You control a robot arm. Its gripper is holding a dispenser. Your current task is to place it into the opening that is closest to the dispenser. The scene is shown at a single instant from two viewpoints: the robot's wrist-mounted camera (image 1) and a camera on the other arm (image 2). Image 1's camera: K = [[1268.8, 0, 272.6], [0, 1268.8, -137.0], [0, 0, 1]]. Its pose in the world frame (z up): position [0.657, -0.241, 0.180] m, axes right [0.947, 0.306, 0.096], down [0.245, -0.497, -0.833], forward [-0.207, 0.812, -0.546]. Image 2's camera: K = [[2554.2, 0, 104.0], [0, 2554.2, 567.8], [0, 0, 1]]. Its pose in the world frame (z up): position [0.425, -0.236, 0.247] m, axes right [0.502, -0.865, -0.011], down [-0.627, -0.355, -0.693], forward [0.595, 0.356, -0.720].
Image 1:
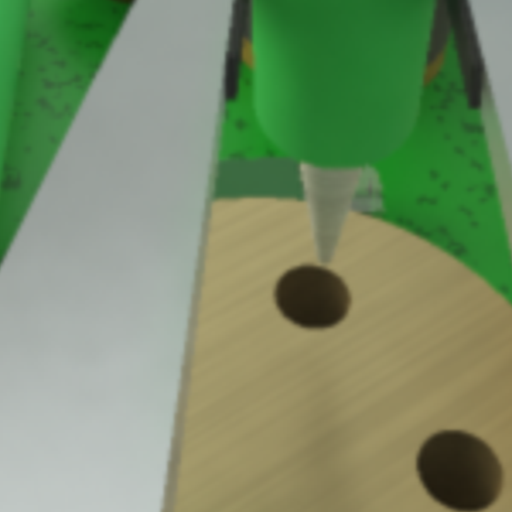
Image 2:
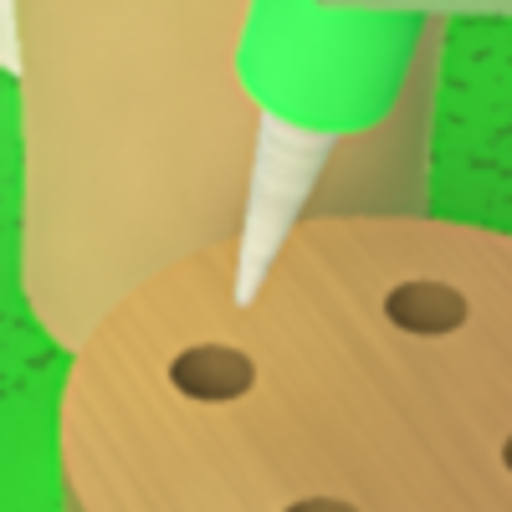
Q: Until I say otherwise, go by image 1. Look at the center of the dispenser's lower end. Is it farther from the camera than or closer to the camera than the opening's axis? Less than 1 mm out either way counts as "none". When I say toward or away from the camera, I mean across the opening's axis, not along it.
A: closer

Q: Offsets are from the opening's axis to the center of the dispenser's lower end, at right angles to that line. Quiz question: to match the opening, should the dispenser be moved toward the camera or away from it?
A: Away from it

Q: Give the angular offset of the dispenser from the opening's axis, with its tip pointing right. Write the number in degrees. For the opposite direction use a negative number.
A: 2.9

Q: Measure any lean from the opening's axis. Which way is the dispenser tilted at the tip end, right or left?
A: Right

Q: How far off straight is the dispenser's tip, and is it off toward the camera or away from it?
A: 12.9°, away from the camera

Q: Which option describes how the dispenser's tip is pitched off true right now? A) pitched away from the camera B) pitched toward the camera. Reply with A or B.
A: A
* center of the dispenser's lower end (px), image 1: [324, 257]
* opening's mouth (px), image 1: [312, 296]
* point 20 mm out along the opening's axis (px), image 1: [329, 199]
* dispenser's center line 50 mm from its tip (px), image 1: [341, 29]
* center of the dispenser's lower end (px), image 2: [243, 298]
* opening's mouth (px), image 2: [212, 372]
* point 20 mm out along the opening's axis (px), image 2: [215, 248]
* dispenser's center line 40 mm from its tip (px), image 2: [322, 57]
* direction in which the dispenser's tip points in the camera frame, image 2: [-0.18, 0.58, 0.79]
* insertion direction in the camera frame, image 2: [0.01, 0.69, 0.72]
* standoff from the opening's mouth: 12.7 mm
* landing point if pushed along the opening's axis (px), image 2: [240, 375]
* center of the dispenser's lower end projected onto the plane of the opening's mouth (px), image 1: [313, 317]
